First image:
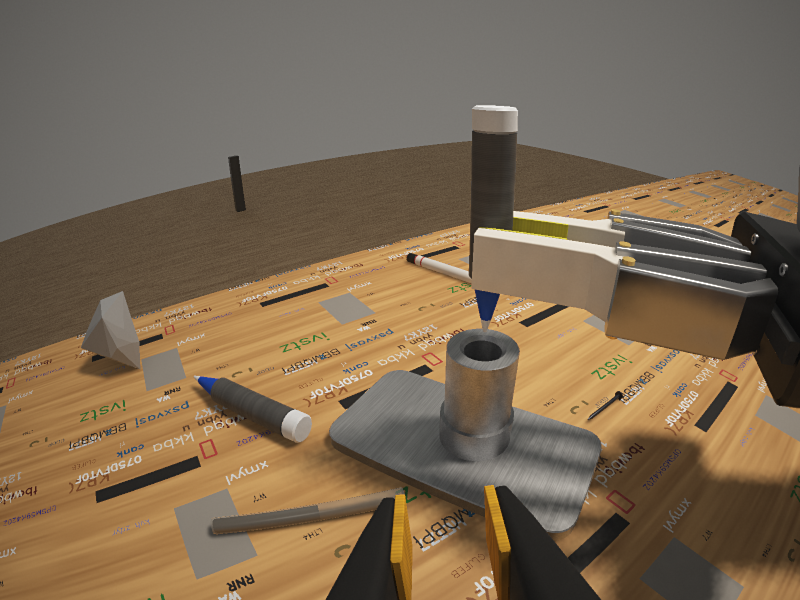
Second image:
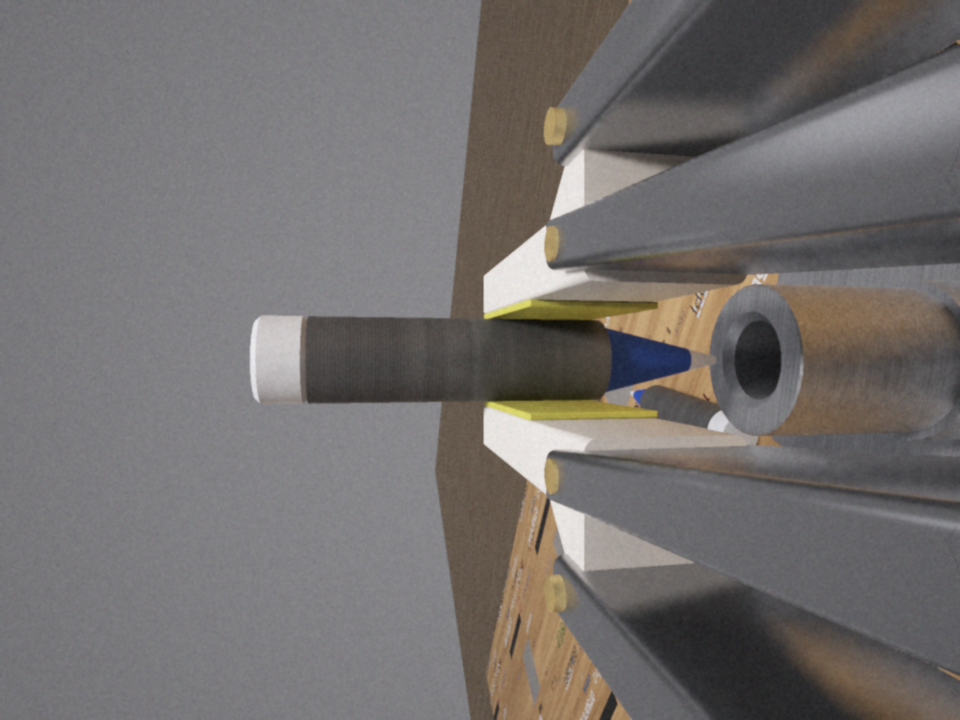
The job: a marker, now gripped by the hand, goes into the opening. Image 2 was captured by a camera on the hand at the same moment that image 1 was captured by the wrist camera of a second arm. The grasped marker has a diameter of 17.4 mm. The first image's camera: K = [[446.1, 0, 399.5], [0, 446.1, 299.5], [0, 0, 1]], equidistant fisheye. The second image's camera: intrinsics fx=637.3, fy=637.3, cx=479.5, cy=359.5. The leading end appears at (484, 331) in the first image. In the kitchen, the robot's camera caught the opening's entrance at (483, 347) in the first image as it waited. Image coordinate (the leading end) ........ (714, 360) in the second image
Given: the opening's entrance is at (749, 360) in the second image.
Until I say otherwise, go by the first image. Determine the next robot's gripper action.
It's lined up and straight, so slide it straight in.
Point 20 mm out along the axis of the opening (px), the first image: (486, 310)
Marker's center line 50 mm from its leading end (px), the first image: (491, 226)
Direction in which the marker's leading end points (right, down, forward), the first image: [0.03, 0.88, 0.47]
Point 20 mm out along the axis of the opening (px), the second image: (668, 360)
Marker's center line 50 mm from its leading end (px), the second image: (497, 360)
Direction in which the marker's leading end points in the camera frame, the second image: [0.98, 0.00, 0.19]
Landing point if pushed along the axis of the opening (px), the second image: (750, 360)
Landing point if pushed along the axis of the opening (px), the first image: (483, 347)
